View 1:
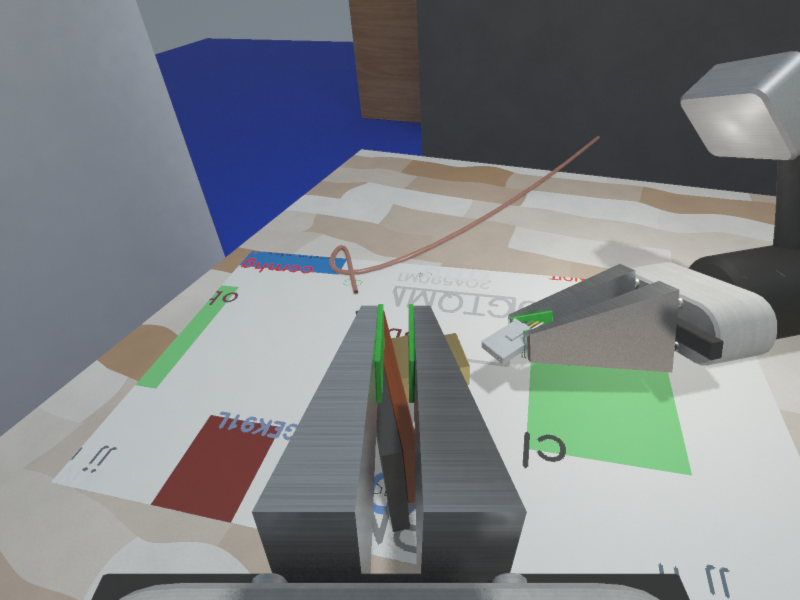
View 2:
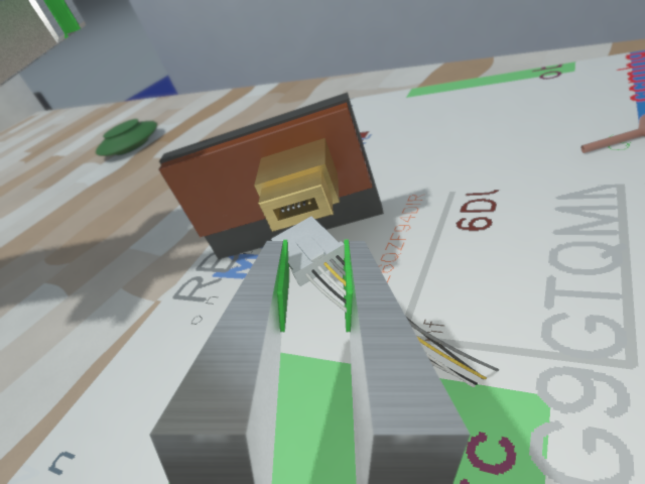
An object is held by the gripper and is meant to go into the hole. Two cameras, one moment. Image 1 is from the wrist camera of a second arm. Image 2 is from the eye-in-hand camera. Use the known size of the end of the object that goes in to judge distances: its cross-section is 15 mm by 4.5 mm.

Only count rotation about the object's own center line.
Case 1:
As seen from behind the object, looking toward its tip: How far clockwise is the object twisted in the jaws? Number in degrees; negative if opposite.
-22
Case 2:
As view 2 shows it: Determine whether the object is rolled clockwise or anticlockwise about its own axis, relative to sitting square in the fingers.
Anticlockwise
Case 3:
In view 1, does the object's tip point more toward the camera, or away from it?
Toward
